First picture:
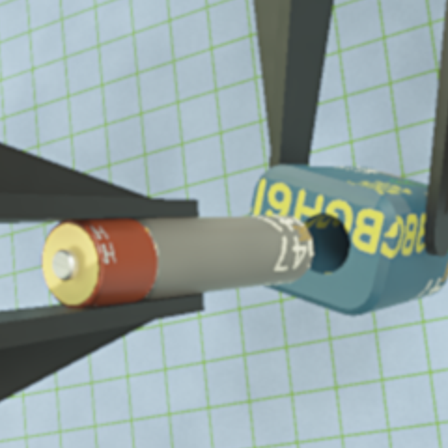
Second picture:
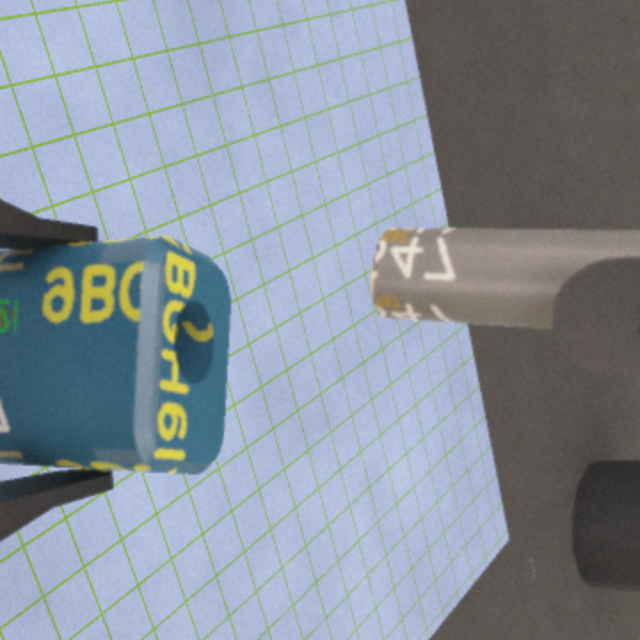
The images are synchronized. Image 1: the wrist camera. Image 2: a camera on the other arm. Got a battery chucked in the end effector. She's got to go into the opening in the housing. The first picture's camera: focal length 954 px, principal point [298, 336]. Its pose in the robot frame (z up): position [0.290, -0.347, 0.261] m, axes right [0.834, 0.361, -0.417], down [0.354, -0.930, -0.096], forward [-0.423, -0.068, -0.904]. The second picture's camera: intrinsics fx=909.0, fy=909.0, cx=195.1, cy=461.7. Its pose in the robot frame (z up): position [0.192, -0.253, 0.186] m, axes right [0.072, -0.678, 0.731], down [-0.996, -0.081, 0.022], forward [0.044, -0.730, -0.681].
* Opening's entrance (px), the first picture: [323, 243]
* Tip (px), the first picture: [286, 249]
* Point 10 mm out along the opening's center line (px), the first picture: [296, 247]
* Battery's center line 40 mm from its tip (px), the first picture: [94, 262]
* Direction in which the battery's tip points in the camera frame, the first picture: [0.57, -0.12, 0.81]
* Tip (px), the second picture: [384, 273]
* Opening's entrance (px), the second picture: [194, 342]
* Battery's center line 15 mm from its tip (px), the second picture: [516, 278]
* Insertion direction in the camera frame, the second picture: [-0.88, -0.04, 0.47]
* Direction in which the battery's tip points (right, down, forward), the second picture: [-0.87, -0.13, 0.47]
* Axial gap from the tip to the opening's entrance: 27 mm
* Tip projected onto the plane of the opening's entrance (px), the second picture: [187, 284]
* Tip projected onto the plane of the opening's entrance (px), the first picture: [361, 239]
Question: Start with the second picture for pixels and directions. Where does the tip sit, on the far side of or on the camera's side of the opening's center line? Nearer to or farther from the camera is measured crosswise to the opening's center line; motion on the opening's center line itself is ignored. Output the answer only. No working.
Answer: Camera's side
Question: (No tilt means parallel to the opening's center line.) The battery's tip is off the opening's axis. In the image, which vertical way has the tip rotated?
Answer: Up
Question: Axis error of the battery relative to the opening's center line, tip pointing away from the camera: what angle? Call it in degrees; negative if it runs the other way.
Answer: 1
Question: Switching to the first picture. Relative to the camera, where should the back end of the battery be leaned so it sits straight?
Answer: Toward the camera
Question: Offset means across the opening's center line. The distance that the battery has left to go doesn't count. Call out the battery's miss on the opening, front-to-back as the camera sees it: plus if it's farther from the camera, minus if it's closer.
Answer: -8 mm
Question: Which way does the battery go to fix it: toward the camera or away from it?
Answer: Away from the camera, 8 mm.
